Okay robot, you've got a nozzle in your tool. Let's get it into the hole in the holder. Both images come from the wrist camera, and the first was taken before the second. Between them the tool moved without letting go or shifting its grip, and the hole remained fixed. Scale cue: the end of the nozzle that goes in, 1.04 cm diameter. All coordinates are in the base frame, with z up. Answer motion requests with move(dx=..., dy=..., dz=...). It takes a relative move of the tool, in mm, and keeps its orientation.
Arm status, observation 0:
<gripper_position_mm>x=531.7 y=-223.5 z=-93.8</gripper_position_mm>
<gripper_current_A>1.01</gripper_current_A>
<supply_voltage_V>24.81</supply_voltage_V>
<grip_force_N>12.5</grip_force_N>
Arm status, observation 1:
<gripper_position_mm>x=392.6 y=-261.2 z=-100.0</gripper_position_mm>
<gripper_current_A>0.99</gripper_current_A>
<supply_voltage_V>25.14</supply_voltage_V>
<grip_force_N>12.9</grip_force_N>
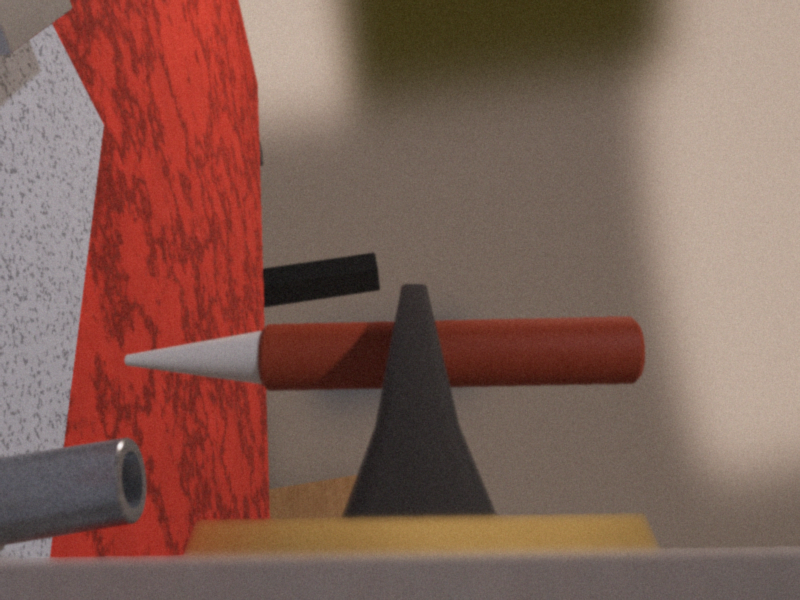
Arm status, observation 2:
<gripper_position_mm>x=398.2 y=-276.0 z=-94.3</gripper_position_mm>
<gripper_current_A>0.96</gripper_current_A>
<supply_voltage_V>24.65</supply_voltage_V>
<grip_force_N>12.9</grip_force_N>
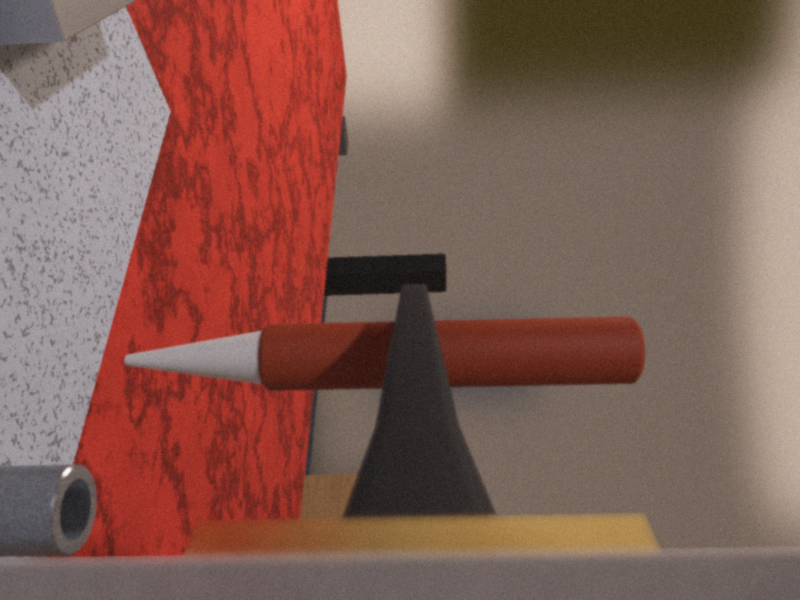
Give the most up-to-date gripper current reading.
0.96 A
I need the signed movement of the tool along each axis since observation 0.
x=-133.5 y=-52.5 z=-0.5
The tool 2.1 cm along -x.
move(dx=-21.0, dy=0.0, dz=0.0)
